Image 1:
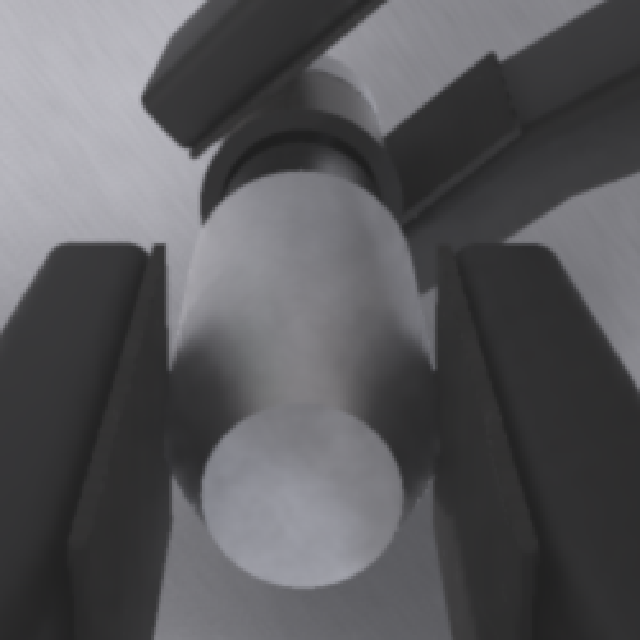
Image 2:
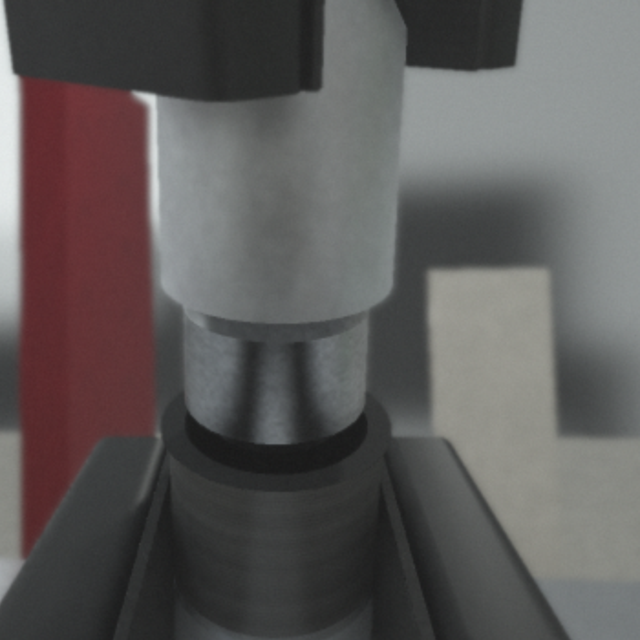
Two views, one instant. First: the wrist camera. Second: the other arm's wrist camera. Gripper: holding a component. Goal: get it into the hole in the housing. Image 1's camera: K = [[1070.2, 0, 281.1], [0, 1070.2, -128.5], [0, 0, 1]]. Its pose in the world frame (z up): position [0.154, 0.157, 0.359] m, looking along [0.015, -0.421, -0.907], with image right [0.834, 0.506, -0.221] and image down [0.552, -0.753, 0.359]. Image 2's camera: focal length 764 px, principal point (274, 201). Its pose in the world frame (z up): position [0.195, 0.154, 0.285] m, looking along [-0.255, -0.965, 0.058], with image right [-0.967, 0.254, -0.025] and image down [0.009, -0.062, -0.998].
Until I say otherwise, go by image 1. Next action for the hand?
It's lined up and straight, so slide it straight in.
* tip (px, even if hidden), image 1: (301, 209)
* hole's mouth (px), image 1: (301, 206)
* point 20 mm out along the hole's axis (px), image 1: (301, 308)
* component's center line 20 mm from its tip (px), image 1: (301, 311)
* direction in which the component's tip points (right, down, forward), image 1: [0.02, -0.13, 0.99]
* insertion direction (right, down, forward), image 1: [0.02, -0.13, 0.99]
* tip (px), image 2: (274, 417)
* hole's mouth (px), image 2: (276, 420)
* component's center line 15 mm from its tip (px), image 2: (276, 265)
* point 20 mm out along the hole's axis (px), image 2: (279, 213)
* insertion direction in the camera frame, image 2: [-0.01, 0.97, 0.26]
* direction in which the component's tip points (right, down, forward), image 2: [-0.01, 0.97, 0.26]
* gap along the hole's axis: 0 mm
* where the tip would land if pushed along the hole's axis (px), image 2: (274, 419)
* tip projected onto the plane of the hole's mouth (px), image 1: (301, 208)
